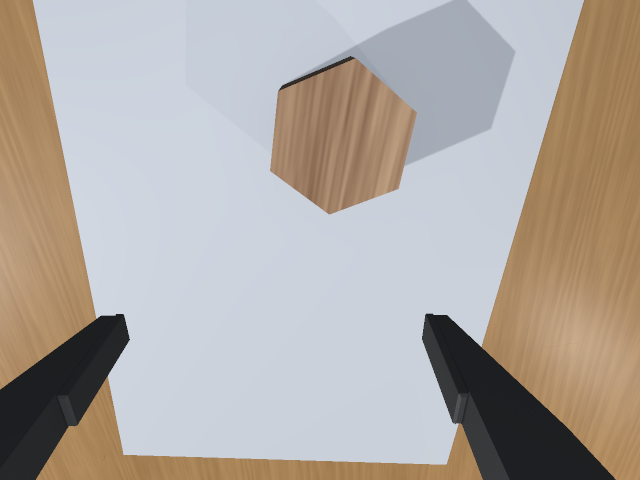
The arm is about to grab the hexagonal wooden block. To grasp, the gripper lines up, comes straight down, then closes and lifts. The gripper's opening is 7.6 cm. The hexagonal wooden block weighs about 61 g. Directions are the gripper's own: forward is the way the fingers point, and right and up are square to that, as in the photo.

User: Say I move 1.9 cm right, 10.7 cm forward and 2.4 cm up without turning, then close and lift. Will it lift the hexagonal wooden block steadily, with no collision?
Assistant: No.

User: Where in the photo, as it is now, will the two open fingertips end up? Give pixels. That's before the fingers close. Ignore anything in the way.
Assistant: (252, 142) and (415, 143)

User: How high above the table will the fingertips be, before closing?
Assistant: 3.2 cm
